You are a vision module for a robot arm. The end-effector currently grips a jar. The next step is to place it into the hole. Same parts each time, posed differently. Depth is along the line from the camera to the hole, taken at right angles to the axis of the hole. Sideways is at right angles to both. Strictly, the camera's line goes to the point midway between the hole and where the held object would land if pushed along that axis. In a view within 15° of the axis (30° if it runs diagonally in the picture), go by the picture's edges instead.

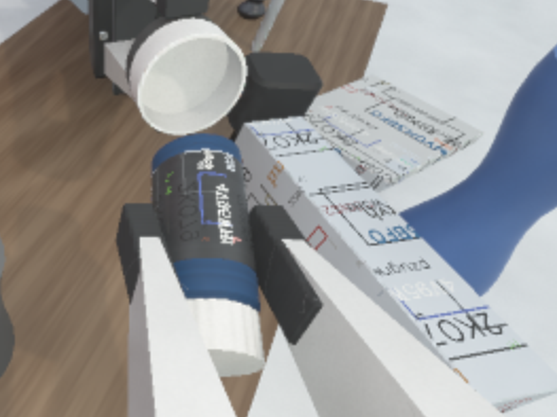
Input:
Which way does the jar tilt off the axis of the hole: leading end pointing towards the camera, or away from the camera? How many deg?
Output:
11 degrees towards
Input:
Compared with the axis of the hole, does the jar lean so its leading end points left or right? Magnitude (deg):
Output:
17 degrees right
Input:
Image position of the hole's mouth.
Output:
(190, 88)
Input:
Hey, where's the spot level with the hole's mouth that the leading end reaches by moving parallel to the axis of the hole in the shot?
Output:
(170, 112)

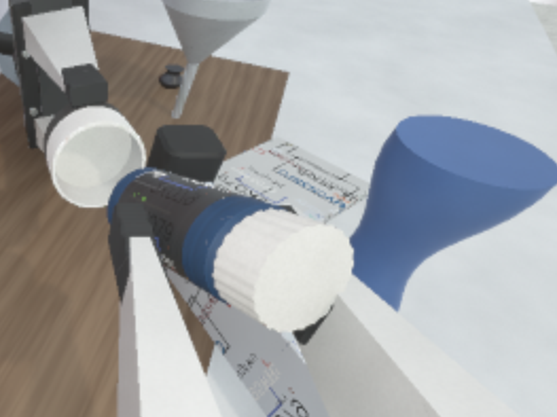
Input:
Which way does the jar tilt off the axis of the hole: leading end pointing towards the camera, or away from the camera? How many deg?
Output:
7 degrees away
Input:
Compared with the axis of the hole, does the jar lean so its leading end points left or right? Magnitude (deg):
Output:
18 degrees left
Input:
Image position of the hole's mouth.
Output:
(98, 167)
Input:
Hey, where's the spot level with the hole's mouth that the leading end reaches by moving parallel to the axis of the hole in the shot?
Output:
(118, 168)

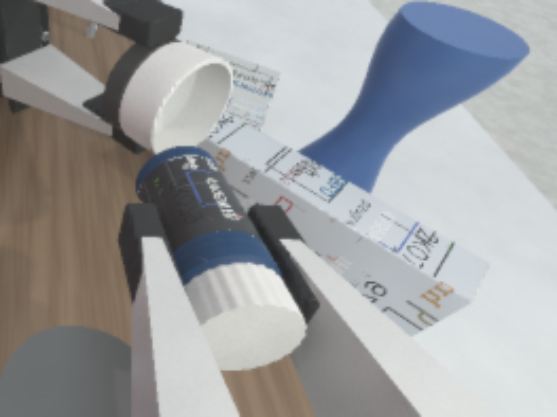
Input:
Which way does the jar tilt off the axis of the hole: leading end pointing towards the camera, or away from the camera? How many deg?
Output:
28 degrees away
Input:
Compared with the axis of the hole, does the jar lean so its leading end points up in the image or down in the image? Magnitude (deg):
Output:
15 degrees up
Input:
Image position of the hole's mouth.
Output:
(193, 112)
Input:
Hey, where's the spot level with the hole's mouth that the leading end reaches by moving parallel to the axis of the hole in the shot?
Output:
(143, 156)

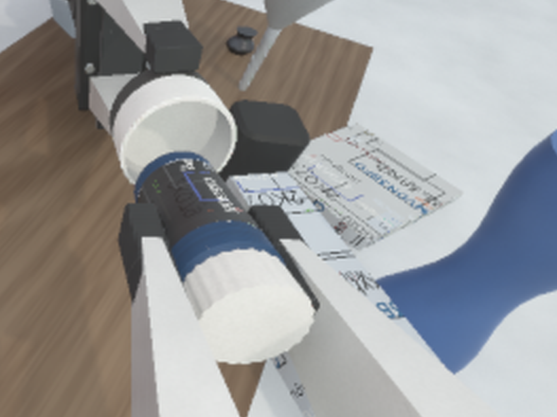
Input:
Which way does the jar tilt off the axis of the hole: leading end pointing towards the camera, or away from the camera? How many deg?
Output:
5 degrees away
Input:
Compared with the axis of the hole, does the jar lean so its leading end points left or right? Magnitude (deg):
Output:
3 degrees left
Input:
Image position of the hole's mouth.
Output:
(177, 150)
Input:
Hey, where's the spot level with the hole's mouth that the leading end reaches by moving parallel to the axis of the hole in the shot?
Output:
(168, 174)

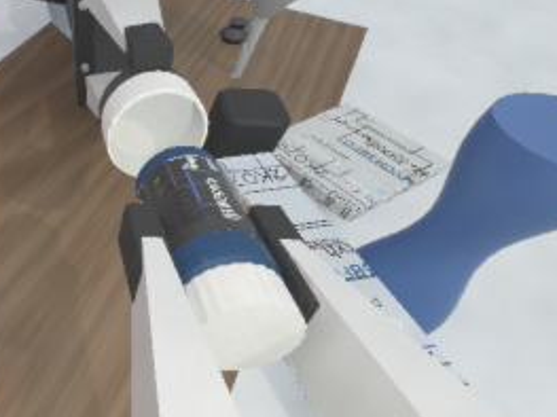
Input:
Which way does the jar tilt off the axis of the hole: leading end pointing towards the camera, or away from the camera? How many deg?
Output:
0 degrees
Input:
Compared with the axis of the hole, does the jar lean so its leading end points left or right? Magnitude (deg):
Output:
0 degrees
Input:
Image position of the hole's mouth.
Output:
(156, 137)
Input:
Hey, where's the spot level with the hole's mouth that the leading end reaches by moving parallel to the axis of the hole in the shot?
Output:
(156, 137)
